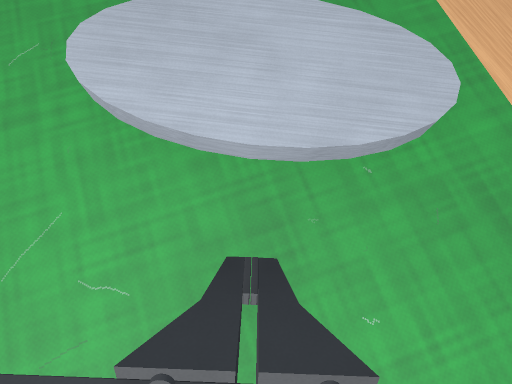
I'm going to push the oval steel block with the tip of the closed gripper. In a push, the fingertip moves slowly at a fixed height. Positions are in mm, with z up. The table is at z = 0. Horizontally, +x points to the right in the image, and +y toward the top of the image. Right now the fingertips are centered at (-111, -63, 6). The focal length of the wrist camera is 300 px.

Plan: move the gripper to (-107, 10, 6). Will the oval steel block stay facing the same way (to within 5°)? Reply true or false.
true
